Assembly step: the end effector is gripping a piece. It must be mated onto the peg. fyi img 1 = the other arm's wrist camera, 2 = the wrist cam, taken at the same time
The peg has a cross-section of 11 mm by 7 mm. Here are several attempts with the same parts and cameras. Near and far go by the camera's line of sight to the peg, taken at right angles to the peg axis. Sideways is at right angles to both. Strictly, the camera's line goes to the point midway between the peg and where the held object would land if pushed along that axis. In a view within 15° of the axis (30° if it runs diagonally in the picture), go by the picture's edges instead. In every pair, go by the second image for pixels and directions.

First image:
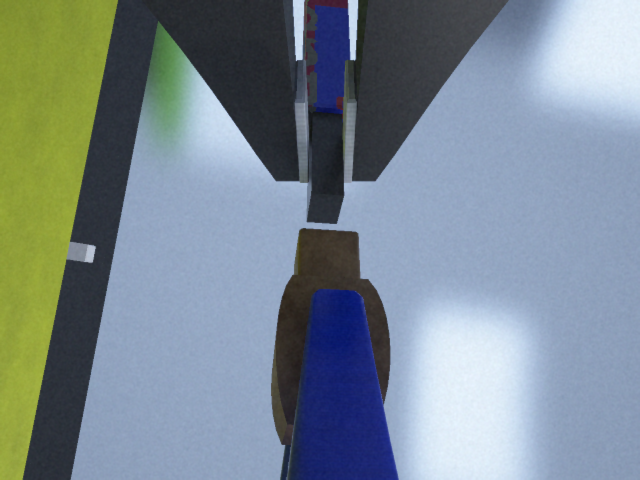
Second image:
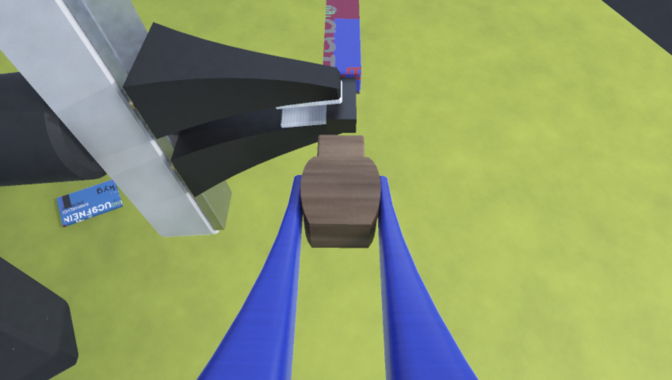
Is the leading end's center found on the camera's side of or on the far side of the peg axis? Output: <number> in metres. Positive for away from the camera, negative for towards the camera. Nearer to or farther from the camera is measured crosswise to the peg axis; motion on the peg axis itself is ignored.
0.000

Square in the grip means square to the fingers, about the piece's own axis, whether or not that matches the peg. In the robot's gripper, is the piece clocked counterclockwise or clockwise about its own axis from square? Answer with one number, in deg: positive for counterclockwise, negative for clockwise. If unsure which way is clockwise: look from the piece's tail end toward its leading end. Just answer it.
0

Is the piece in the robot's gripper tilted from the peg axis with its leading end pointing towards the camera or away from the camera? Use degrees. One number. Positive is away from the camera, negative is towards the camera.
0

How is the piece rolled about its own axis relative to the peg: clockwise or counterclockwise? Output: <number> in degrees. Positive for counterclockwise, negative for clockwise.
0

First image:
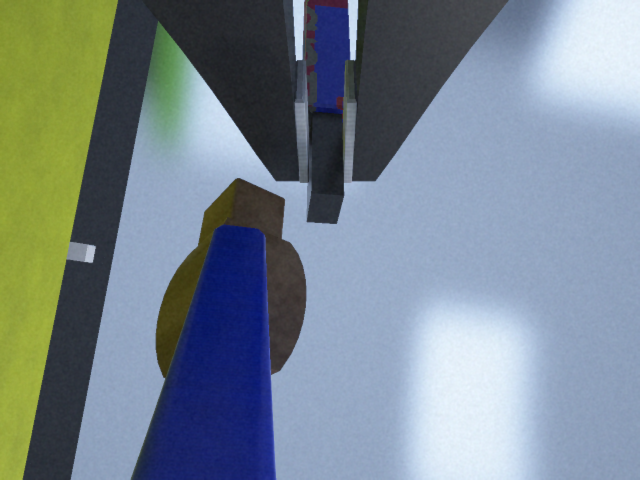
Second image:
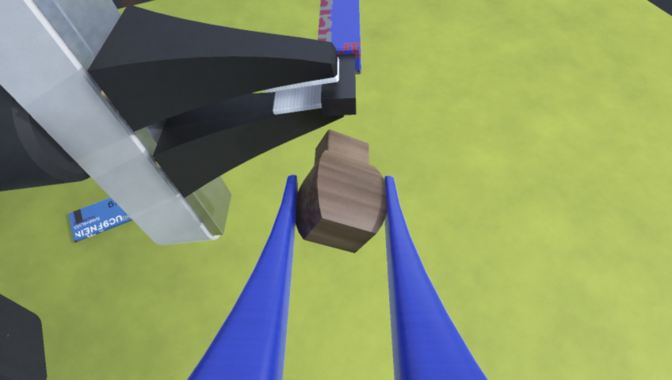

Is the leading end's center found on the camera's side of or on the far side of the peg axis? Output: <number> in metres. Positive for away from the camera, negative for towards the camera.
+0.017

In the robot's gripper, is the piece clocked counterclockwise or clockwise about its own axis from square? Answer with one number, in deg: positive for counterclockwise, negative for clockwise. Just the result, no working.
-26

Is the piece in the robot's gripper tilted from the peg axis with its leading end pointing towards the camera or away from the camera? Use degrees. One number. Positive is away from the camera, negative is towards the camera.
-2

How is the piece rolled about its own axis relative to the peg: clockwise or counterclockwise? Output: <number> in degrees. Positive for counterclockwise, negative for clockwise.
-30

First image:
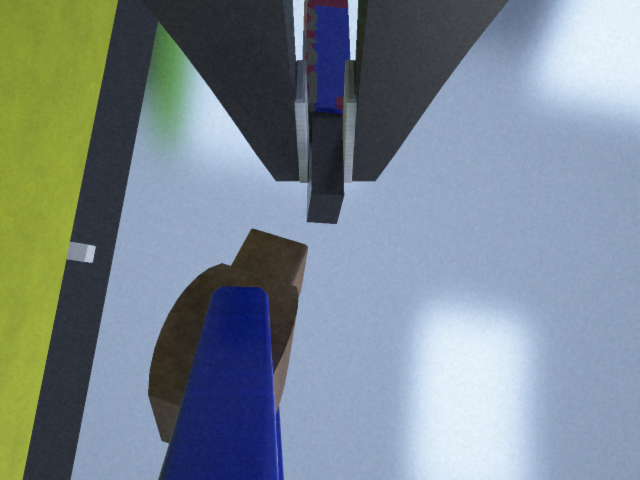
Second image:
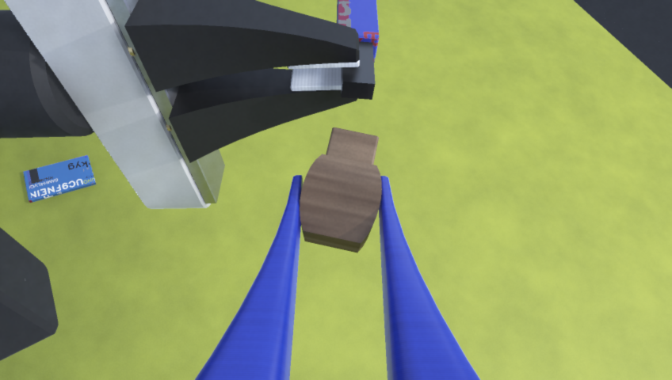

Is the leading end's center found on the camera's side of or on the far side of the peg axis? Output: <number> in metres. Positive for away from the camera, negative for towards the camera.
+0.010

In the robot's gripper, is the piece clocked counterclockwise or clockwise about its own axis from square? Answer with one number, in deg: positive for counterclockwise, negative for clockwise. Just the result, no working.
-2

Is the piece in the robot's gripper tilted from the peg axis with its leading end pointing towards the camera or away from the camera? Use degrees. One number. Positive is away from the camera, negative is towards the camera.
-16

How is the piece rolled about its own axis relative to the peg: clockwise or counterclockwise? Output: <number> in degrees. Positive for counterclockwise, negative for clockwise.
+1

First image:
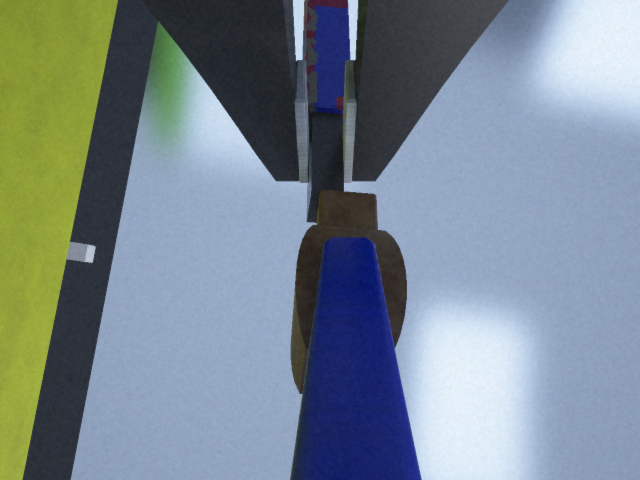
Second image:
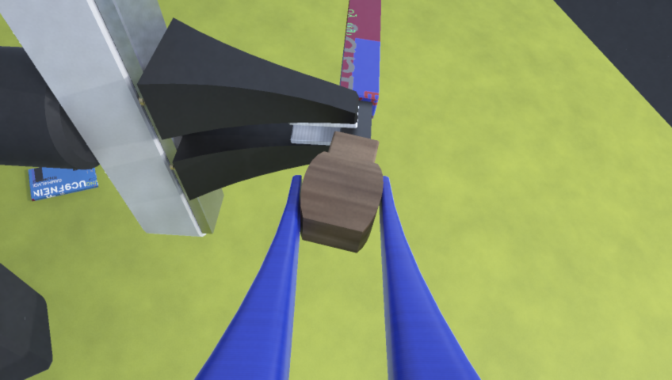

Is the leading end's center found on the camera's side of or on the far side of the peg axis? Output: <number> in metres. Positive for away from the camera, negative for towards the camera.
-0.004

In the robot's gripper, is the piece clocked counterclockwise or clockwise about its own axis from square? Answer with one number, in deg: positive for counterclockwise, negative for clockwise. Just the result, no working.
-5

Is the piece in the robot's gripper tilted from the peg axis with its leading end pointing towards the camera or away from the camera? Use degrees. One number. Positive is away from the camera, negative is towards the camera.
-2

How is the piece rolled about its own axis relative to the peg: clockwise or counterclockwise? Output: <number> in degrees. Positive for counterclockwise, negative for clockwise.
+2

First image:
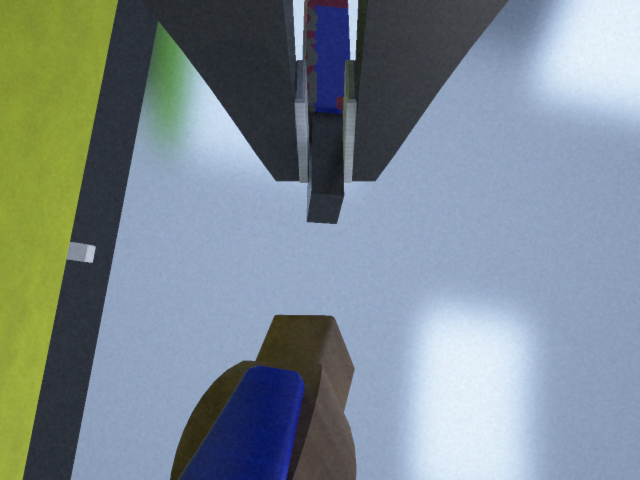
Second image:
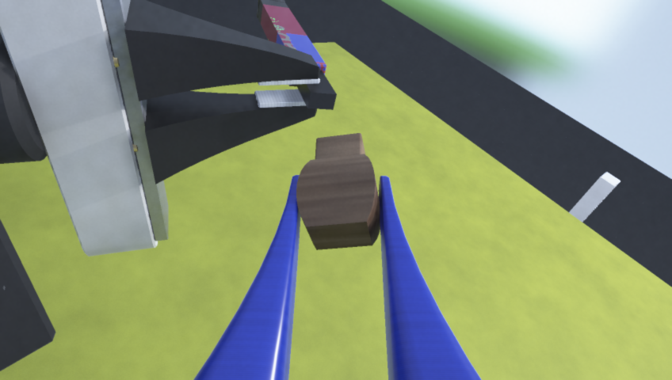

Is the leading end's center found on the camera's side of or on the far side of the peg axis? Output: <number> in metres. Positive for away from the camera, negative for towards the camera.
+0.001

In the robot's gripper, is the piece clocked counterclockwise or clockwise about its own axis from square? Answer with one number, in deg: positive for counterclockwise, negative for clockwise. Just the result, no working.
+10

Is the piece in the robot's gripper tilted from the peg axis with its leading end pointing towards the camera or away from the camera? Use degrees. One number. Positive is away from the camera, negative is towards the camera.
-5

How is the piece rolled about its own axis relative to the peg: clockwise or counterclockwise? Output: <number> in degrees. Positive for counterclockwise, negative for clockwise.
+25

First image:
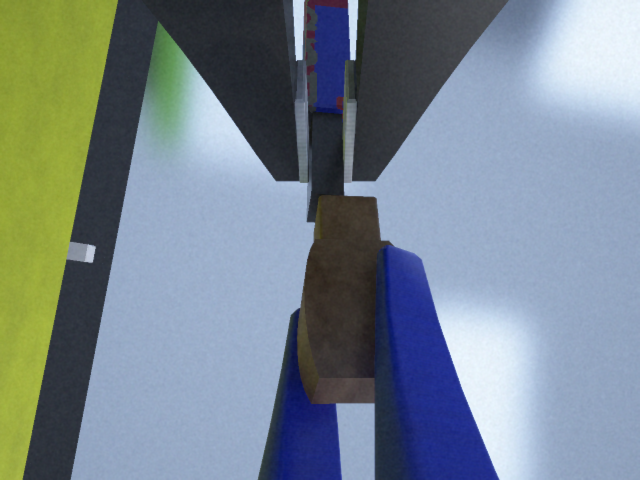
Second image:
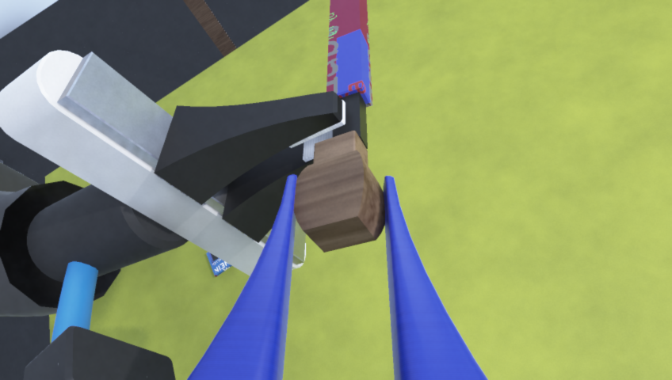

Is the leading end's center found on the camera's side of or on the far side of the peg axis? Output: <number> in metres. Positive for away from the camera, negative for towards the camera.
-0.003

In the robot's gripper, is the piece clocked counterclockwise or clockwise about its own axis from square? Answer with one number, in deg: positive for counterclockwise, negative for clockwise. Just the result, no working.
+26

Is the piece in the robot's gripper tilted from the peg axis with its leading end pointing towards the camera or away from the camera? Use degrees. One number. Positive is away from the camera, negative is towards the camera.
+2

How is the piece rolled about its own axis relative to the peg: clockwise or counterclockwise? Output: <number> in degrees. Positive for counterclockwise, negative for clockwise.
+1
